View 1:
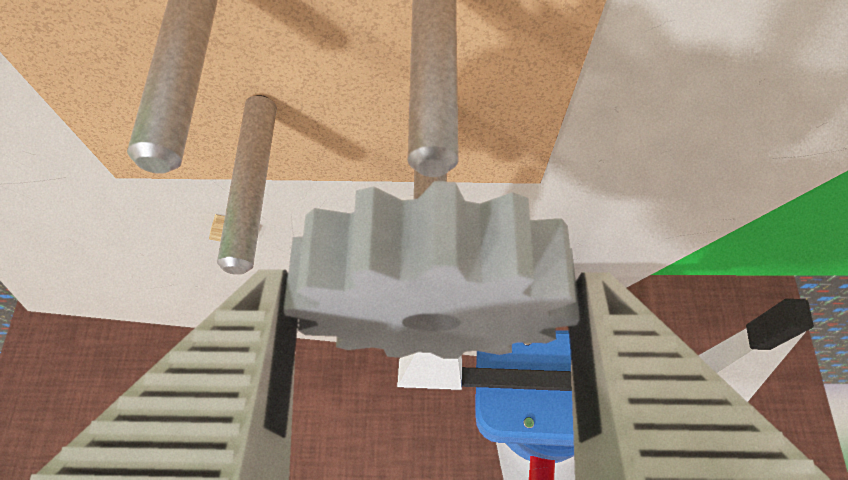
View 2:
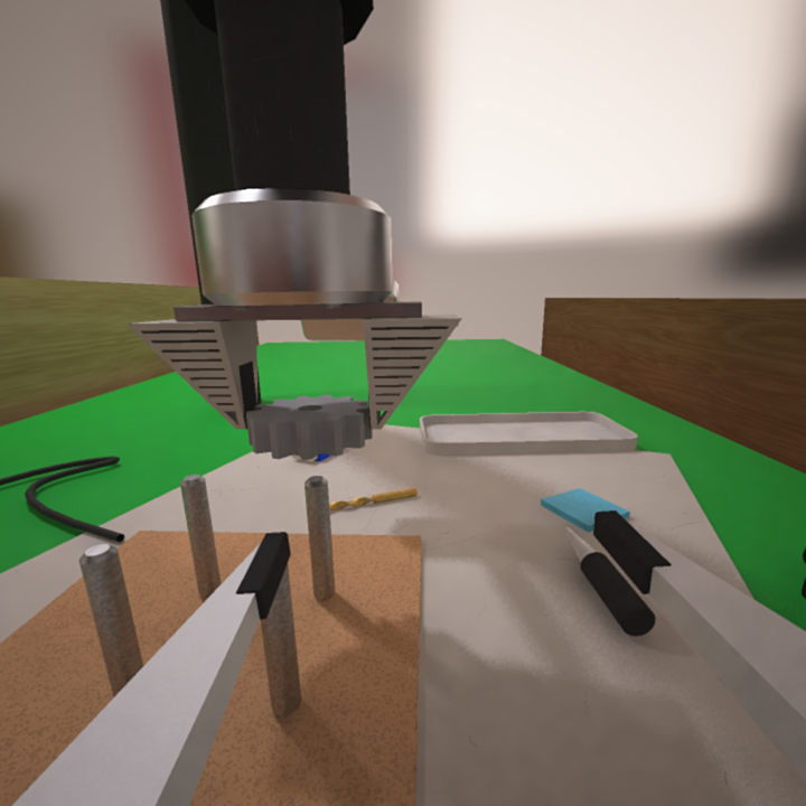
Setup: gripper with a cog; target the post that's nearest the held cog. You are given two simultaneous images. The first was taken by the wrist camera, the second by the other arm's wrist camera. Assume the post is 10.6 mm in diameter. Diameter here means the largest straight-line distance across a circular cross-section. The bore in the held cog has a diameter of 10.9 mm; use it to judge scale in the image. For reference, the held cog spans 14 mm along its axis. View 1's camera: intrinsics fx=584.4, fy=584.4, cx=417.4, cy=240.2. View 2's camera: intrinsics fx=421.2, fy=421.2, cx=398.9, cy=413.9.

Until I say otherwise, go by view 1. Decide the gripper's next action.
It's lined up and straight, so push it straight on.

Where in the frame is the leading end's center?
[431, 253]

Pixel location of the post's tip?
[432, 168]

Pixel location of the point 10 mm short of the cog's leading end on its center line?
[431, 302]

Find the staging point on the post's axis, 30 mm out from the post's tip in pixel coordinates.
[431, 306]

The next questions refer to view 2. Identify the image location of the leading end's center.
[312, 438]

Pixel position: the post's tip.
[315, 478]

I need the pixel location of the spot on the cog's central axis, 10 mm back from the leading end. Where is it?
[311, 416]

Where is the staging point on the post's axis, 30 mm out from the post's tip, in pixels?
[310, 415]

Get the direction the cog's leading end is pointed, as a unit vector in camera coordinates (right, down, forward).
[0.02, 0.97, 0.26]

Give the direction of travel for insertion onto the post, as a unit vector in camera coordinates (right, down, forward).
[0.02, 0.96, 0.27]

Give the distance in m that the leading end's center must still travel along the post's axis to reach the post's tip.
0.019 m

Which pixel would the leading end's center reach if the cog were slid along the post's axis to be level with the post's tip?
[315, 478]

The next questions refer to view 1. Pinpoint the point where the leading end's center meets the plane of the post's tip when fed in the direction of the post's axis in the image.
[432, 168]

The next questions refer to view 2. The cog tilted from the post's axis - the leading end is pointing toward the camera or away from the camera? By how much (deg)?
Toward, 1°
